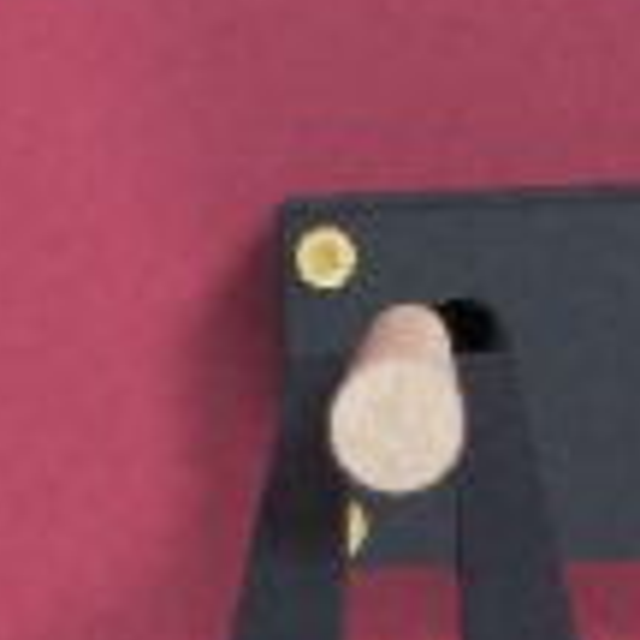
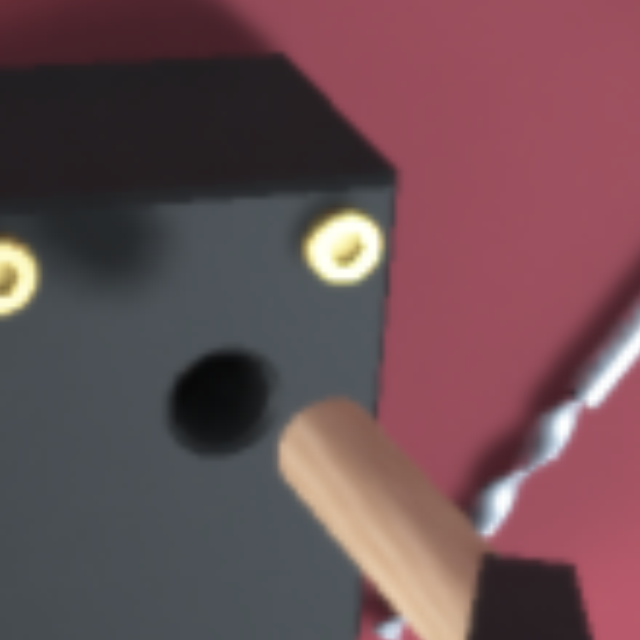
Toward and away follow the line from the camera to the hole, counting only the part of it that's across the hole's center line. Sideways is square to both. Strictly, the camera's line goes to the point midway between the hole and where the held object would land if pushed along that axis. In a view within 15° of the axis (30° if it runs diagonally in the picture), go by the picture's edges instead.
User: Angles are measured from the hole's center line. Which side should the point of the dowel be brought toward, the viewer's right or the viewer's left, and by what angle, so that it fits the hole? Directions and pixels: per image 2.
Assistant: The viewer's right, 3°

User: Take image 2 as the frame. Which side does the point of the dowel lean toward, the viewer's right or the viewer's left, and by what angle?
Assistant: The viewer's left, 3°

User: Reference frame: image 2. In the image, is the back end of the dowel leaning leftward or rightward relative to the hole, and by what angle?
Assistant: Rightward, 3°

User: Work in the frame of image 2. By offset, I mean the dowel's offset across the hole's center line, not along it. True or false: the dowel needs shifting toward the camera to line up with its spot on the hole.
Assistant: False

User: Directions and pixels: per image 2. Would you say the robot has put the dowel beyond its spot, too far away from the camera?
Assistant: No

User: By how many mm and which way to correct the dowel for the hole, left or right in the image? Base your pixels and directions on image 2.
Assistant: 4.9 mm left

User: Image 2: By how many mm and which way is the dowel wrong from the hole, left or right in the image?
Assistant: 4.9 mm right

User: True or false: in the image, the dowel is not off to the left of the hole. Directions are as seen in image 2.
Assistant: True
